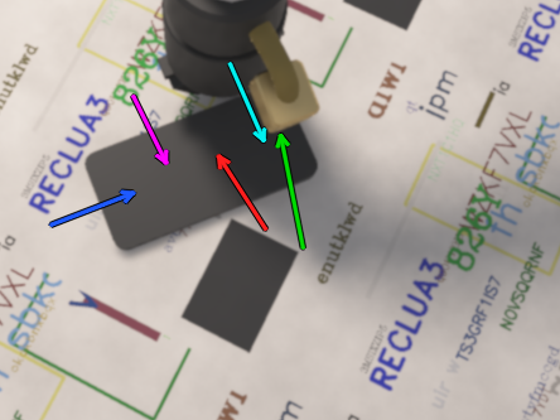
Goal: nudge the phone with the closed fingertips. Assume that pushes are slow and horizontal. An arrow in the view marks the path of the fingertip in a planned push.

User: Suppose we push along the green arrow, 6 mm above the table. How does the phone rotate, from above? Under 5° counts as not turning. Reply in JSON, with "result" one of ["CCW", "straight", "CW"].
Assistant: {"result": "CCW"}
